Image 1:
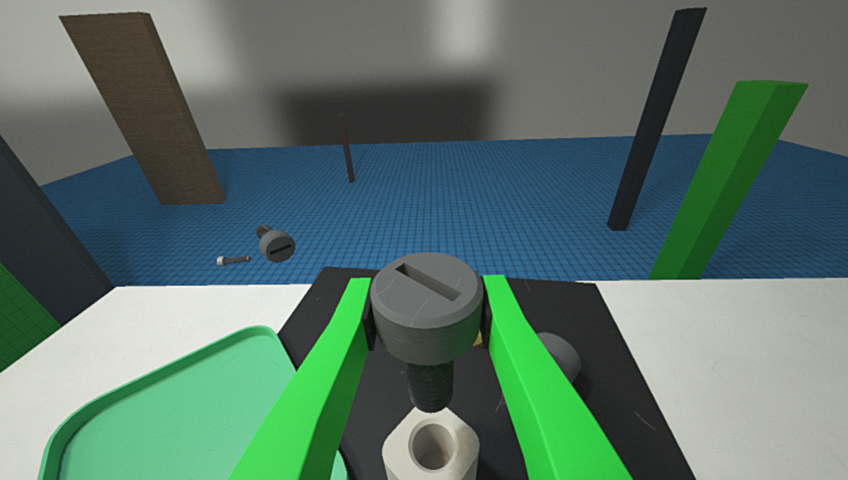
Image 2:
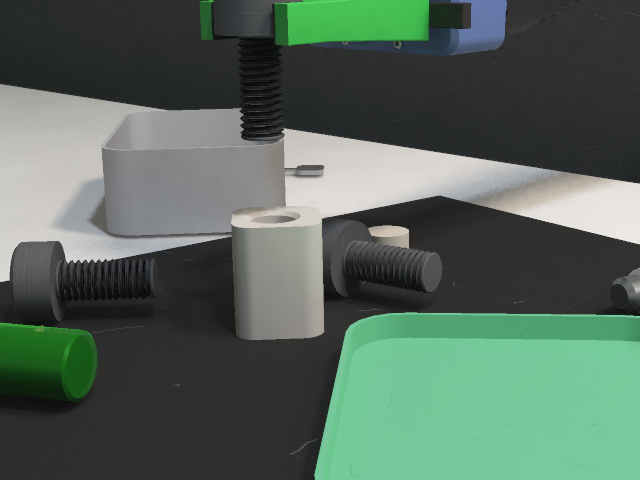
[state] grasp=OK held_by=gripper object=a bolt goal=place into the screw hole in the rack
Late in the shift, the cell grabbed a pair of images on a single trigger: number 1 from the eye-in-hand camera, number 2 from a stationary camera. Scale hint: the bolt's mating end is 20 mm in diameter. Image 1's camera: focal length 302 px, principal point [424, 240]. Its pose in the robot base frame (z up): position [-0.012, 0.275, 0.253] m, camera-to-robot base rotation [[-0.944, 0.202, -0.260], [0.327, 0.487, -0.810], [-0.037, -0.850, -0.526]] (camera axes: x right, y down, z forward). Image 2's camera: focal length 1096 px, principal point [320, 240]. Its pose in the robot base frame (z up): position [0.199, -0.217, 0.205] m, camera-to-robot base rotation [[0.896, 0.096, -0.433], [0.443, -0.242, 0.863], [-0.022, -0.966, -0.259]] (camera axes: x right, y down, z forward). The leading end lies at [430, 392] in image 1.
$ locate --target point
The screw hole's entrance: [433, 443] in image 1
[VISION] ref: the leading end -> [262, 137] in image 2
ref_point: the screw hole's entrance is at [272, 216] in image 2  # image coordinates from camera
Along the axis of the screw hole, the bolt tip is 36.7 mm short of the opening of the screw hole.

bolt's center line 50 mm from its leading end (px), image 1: [427, 311]
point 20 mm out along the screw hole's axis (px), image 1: [432, 422]
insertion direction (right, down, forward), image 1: [0.04, 0.85, 0.53]
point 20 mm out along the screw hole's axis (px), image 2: [271, 173]
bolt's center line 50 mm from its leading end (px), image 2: [258, 22]
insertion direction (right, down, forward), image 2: [0.02, 0.97, 0.26]
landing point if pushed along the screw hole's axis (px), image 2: [265, 218]
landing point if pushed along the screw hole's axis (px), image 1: [432, 434]
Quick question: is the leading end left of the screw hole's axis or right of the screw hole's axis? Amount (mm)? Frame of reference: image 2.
left, 3 mm
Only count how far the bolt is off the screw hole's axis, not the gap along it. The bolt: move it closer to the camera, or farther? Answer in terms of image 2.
Farther
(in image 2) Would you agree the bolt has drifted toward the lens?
Yes
